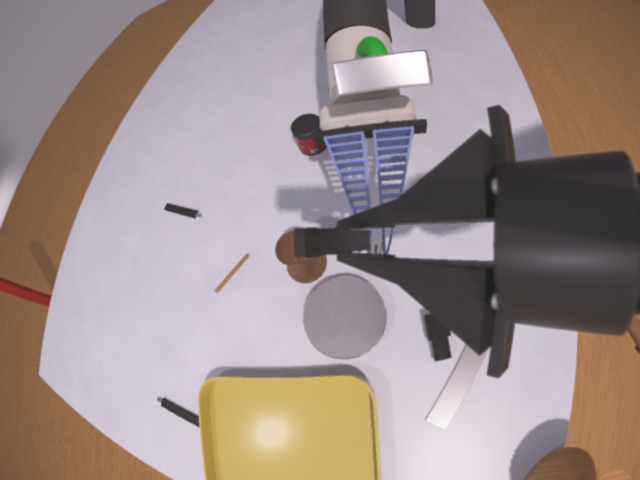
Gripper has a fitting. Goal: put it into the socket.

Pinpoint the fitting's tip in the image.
[372, 239]
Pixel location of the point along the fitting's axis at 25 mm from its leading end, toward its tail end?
[357, 240]
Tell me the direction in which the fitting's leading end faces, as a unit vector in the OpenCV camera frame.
[0.50, -0.01, 0.87]
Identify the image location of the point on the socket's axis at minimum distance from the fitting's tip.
[371, 248]
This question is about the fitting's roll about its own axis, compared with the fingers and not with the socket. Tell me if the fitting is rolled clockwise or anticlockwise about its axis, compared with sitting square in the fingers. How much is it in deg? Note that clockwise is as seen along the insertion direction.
Can't tell exactly from this view: somewhere between 27.0° clockwise and 6.0° anticlockwise. A closer look or another angle would help.
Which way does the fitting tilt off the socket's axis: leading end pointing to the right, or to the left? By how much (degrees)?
Right, 13.5°
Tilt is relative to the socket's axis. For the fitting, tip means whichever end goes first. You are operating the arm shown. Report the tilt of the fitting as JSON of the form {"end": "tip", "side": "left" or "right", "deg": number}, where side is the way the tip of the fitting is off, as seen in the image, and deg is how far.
{"end": "tip", "side": "right", "deg": 13.5}
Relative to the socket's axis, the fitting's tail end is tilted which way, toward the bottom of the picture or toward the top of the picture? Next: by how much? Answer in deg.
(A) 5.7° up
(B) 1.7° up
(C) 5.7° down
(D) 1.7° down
D
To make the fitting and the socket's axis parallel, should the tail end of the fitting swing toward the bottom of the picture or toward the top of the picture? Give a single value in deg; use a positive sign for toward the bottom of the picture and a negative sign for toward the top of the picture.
-1.7
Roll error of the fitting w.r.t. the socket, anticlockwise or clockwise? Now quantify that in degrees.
Hard to tell from this view: somewhere between 12.0° clockwise and 21.0° anticlockwise. A closer look or another angle would help.
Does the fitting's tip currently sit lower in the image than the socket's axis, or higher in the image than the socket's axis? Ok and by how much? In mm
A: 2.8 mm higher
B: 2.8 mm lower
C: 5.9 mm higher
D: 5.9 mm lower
C
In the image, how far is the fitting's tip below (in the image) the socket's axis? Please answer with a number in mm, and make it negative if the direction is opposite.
-5.9
